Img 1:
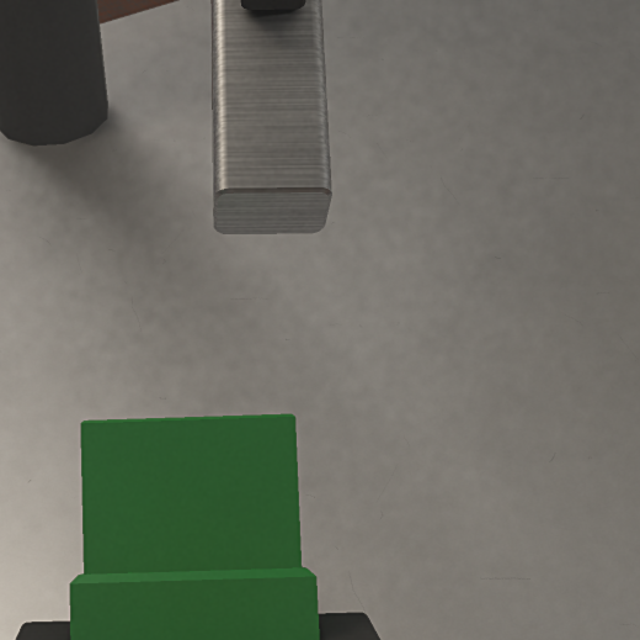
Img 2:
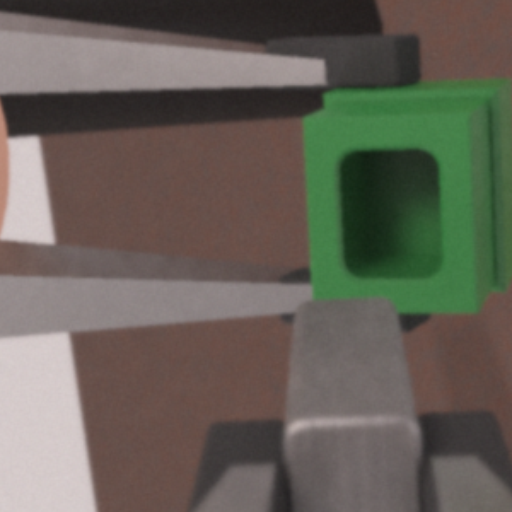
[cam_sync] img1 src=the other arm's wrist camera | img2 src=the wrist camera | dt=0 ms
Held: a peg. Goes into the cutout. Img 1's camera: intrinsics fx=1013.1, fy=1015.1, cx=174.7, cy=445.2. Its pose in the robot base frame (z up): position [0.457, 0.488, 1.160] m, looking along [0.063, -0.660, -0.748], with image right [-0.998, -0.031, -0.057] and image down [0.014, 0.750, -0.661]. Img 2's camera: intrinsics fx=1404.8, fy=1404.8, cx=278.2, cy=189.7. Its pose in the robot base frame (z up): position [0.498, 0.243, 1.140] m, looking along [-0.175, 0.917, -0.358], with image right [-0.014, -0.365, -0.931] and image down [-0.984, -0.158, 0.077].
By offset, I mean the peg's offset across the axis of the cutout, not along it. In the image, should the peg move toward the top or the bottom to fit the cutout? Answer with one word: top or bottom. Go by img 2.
top

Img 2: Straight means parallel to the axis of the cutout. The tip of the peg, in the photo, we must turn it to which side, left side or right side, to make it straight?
right

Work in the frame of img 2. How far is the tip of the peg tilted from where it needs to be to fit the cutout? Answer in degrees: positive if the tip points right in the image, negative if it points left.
-13°

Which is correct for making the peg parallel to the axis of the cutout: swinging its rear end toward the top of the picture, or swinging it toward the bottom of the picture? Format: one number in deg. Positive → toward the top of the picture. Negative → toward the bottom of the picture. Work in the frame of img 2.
1

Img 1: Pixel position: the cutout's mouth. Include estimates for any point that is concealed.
(188, 426)

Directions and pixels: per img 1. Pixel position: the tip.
(271, 214)

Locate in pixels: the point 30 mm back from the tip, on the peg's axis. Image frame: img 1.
(265, 25)

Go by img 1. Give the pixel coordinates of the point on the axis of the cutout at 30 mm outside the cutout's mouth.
(180, 199)

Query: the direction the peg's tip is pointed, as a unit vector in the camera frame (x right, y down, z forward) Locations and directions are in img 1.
[0.00, 0.95, -0.31]

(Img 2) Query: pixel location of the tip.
(348, 364)

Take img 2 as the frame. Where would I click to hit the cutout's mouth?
(389, 215)

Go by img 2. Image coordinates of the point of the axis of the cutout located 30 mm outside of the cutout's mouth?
(339, 263)

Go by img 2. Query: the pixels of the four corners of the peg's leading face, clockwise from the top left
(298, 303), (392, 299), (397, 424), (304, 428)

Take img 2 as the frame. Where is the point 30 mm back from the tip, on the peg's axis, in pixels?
(353, 464)

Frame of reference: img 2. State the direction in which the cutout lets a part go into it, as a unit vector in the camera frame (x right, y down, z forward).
[0.25, -0.15, 0.96]

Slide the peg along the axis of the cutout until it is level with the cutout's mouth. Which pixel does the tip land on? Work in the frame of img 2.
(392, 306)

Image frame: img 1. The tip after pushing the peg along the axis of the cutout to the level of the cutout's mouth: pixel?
(279, 423)

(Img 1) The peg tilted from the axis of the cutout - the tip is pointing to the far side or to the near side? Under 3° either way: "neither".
near side

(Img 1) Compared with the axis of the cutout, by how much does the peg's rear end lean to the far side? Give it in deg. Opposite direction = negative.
13
